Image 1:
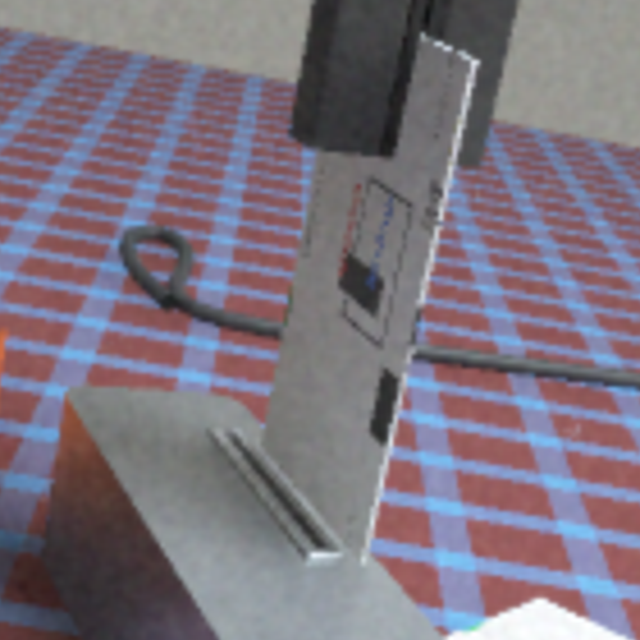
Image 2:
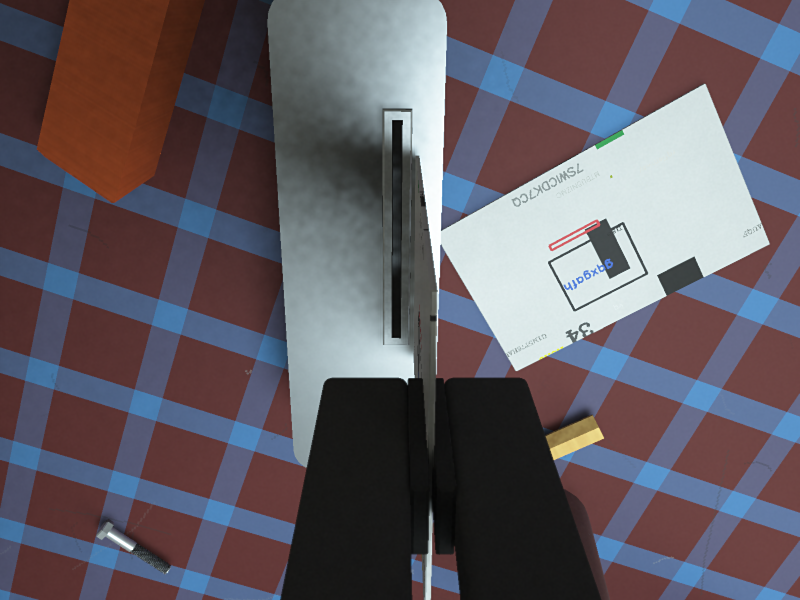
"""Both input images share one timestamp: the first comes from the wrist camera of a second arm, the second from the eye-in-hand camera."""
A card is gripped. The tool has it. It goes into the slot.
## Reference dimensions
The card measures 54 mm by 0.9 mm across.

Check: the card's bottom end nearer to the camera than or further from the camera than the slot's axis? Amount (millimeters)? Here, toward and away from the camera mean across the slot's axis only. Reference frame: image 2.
7.5 mm further
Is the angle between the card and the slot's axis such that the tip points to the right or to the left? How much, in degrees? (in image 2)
0 deg
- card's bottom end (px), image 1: (309, 501)
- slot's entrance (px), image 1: (272, 485)
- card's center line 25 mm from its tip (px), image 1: (335, 374)
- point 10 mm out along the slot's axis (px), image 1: (281, 436)
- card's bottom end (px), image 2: (416, 264)
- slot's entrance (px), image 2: (396, 235)
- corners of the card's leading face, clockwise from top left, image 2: (415, 161), (419, 161), (417, 356), (413, 356)
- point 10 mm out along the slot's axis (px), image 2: (396, 248)
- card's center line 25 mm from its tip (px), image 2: (418, 302)
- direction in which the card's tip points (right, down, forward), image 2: [0.00, -0.39, 0.92]
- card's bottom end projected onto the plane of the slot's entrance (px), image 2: (416, 263)
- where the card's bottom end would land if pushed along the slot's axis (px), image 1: (309, 502)
